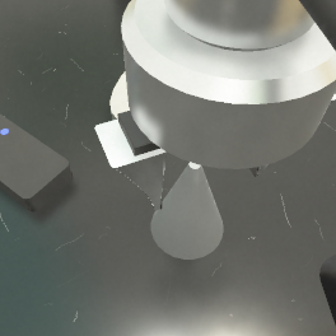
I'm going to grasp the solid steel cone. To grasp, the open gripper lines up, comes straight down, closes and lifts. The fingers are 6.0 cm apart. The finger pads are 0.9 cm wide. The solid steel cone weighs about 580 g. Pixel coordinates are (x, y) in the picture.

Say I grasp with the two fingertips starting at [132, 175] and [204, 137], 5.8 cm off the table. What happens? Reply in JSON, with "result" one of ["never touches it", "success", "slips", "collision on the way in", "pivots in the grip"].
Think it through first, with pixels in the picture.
Way in: clear.
Between the pads: nothing. They close 1.3 cm to the side of it.
Answer: {"result": "never touches it"}
